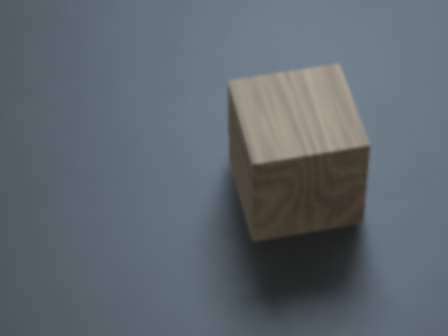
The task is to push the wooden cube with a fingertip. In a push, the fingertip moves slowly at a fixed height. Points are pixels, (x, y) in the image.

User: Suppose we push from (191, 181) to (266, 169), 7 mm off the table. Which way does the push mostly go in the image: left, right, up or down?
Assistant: right

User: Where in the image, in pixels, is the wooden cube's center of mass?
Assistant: (296, 152)

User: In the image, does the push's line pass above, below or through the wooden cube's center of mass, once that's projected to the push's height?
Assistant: Above it

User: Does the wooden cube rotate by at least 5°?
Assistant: Yes
